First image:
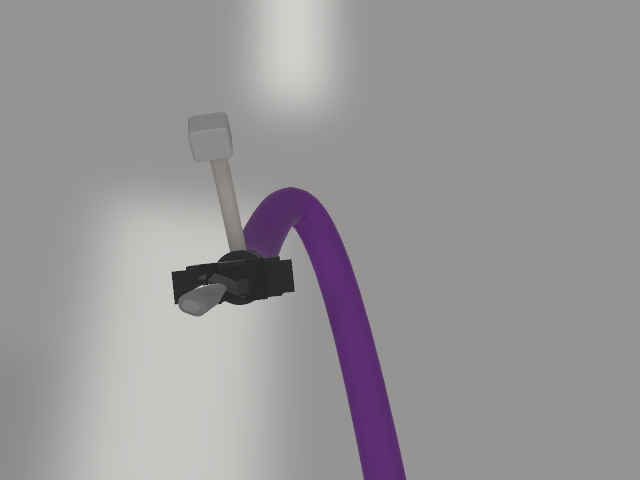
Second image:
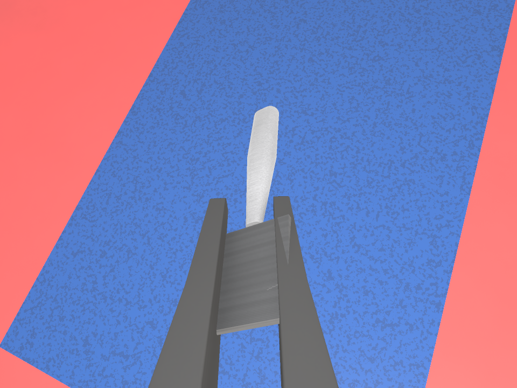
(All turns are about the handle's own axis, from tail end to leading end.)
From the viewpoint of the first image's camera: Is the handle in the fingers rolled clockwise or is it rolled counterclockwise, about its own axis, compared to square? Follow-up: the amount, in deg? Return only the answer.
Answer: clockwise, 26°
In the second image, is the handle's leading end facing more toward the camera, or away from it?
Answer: away
